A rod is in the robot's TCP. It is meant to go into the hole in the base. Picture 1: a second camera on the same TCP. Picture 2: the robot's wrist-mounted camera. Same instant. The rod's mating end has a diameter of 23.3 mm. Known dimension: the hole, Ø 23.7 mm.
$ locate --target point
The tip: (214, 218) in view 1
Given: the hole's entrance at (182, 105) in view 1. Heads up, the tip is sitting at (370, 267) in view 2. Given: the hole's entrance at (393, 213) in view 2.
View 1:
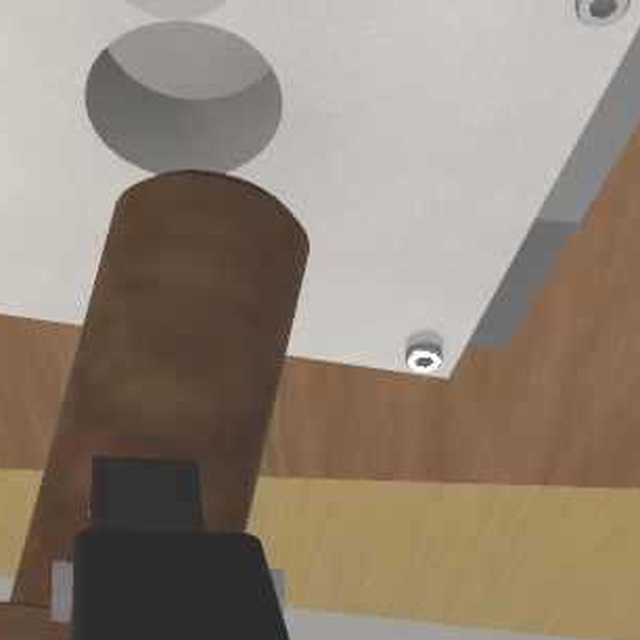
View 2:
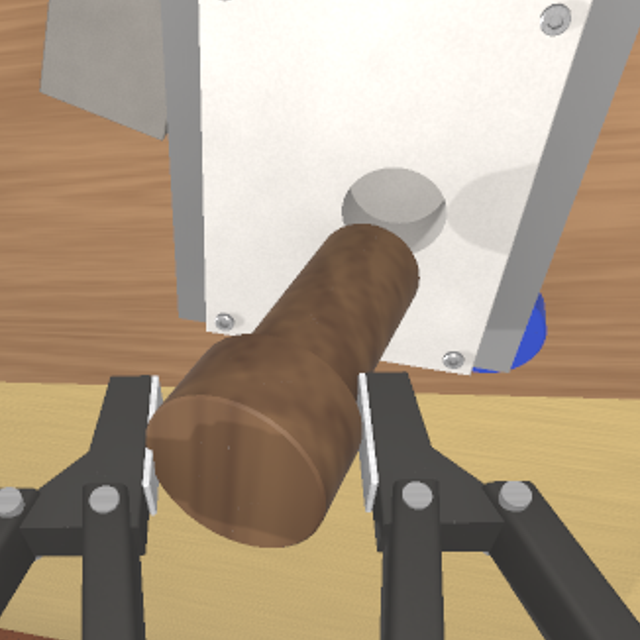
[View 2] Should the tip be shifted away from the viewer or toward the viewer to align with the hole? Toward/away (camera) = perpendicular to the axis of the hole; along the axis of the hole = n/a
Toward
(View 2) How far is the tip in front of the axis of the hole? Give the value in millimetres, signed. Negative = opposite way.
-5.5
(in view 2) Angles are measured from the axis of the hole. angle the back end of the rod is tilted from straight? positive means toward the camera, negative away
+6°
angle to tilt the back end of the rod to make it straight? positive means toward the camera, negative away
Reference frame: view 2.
-6°
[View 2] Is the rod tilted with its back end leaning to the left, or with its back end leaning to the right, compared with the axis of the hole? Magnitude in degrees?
Left, 13°
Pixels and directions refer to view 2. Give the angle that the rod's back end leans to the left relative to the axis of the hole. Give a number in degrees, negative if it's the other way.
13
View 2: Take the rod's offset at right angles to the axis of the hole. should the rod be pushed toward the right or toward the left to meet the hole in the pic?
toward the right
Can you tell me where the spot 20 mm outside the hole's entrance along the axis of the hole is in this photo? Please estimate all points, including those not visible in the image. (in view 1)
(166, 234)
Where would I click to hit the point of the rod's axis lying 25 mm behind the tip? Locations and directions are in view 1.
(166, 414)
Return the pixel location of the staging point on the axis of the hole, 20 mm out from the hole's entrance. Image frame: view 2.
(384, 266)
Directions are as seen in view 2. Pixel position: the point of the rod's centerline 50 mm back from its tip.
(281, 400)
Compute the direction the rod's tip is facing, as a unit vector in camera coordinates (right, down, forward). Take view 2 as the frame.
[0.42, -0.57, 0.70]
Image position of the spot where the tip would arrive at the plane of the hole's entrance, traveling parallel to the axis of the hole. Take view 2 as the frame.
(376, 231)
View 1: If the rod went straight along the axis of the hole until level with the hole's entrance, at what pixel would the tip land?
(224, 131)
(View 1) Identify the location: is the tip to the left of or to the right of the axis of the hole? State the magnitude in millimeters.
Right, 5.3 mm
